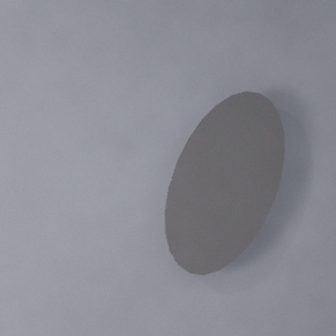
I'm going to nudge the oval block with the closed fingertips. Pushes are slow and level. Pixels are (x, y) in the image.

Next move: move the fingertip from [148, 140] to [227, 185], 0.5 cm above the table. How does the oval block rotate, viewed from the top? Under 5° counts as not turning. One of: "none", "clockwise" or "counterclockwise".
none

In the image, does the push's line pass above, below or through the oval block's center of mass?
Through it

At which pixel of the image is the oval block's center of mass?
[223, 182]

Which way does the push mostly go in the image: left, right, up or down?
right
